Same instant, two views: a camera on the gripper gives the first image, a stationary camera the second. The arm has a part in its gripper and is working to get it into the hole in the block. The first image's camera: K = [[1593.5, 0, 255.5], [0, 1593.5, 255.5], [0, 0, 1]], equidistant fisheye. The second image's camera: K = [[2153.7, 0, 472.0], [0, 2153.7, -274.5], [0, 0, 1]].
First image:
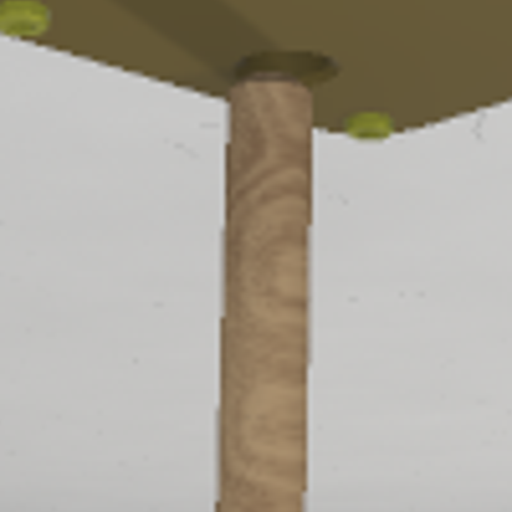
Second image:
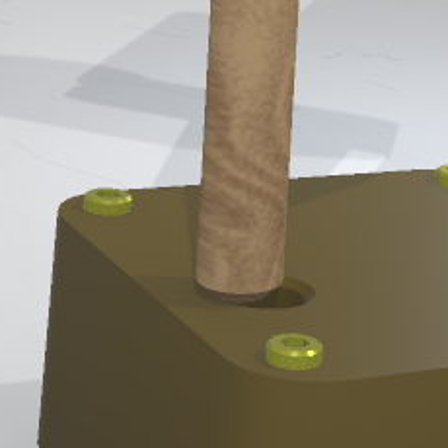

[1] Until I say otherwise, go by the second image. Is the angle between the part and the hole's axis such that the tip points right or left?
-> Right
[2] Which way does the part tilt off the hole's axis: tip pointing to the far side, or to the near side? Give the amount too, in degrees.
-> 2 degrees to the far side
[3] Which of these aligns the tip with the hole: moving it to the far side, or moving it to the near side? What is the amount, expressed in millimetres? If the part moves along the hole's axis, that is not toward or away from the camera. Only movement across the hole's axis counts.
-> 1.7 mm to the far side
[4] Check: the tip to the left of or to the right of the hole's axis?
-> Left
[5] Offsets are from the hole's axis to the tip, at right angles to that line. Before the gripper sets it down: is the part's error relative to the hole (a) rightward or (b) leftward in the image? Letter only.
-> b
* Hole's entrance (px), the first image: (286, 69)
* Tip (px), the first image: (270, 81)
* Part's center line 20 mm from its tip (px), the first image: (266, 291)
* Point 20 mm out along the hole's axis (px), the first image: (287, 281)
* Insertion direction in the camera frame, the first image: [0.00, -0.97, 0.24]
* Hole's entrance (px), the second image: (261, 290)
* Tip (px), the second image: (238, 291)
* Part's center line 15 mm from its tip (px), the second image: (247, 132)
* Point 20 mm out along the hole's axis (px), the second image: (281, 77)
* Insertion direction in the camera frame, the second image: [-0.10, 0.99, 0.07]
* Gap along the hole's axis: 0.3 mm
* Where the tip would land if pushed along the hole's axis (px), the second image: (238, 294)
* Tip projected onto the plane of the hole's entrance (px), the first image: (270, 78)
